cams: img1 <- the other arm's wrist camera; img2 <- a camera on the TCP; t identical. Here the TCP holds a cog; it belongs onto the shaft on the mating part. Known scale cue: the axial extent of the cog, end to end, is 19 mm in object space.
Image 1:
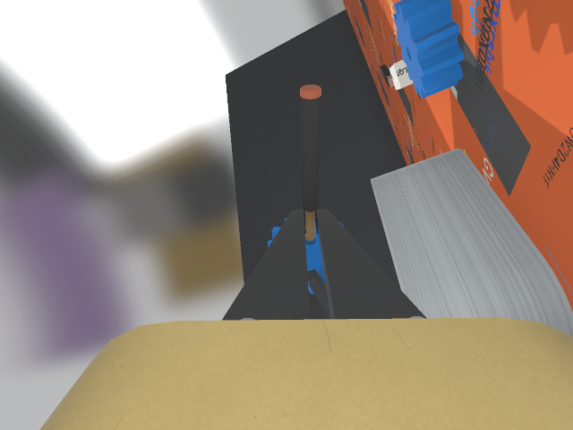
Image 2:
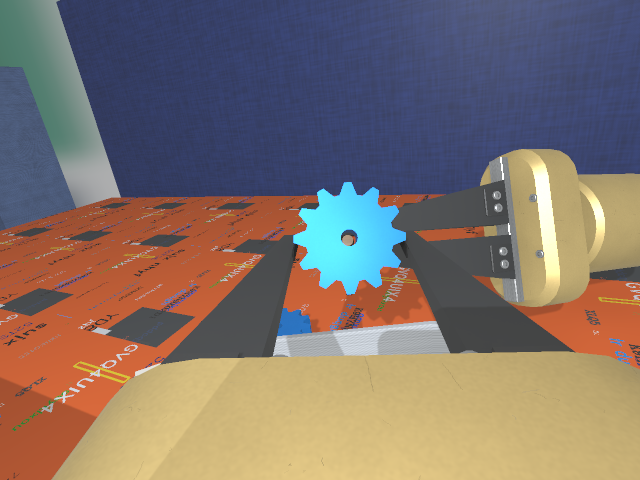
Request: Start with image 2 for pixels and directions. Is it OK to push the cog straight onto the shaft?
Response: Yes. It's lined up and straight, so guide it straight on.
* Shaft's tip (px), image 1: [309, 237]
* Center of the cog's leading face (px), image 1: [309, 240]
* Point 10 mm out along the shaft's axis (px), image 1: [309, 248]
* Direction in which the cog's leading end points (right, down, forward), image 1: [-0.04, -0.75, -0.66]
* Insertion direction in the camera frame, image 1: [-0.05, -0.75, -0.66]
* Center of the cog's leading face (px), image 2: [348, 239]
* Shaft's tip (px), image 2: [347, 240]
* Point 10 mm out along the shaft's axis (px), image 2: [348, 239]
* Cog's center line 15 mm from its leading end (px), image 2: [349, 238]
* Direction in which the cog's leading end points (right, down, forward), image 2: [0.05, 0.05, 1.00]
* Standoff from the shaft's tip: 2 mm
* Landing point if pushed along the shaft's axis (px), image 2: [347, 240]
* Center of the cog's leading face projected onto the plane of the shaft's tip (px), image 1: [309, 237]
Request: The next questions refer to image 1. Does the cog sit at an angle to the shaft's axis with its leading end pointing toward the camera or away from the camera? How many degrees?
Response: 0°
